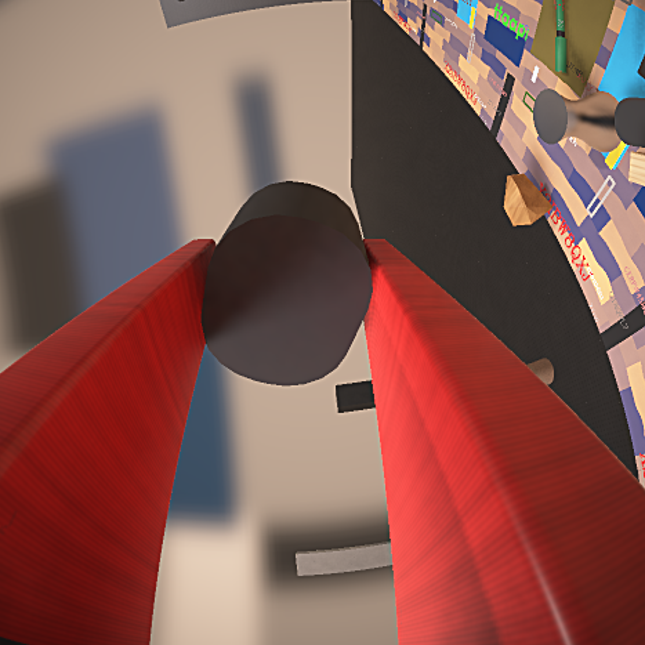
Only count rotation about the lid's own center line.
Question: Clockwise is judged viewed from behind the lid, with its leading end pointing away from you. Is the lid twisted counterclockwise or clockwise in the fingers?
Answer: clockwise

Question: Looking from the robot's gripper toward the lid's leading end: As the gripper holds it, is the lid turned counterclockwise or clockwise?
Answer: clockwise

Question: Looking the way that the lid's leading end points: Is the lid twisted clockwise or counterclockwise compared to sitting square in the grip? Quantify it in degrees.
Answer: 16° clockwise
